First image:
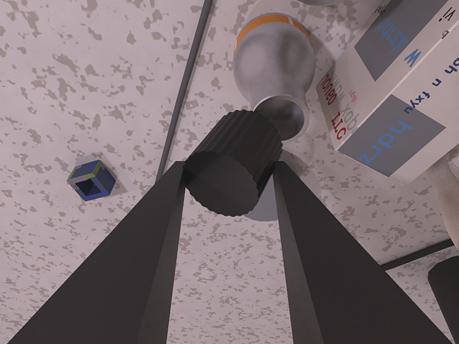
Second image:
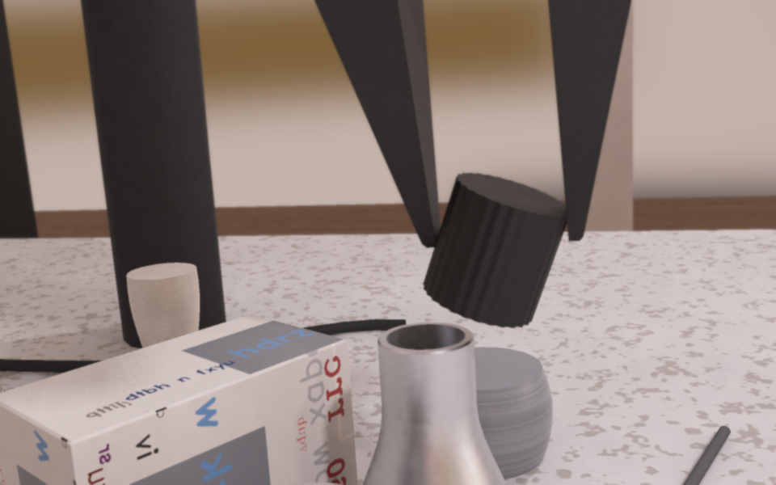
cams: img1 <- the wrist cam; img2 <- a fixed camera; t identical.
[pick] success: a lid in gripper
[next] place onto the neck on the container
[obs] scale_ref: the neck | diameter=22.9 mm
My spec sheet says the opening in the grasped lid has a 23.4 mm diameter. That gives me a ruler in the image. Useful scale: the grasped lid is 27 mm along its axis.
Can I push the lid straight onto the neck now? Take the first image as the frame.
No. Tilt the lid's rear end 19.6 degrees right and 3.1 degrees to the far side, pivoting on its leading end. Move the lid 12.4 mm right and 3.4 mm to the near side. Then slide it straight on.
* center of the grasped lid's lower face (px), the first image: (248, 141)
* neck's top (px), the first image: (279, 121)
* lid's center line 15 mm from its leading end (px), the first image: (233, 164)
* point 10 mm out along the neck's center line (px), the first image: (281, 135)
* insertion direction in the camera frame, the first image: [0.05, -0.65, 0.76]
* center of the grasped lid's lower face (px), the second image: (477, 300)
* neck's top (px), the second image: (425, 336)
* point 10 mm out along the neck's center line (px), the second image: (423, 295)
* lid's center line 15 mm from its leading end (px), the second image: (496, 242)
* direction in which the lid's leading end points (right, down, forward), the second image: [-0.27, 0.91, 0.31]
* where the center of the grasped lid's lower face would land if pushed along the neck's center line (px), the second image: (478, 331)
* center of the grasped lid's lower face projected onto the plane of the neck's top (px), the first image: (248, 130)
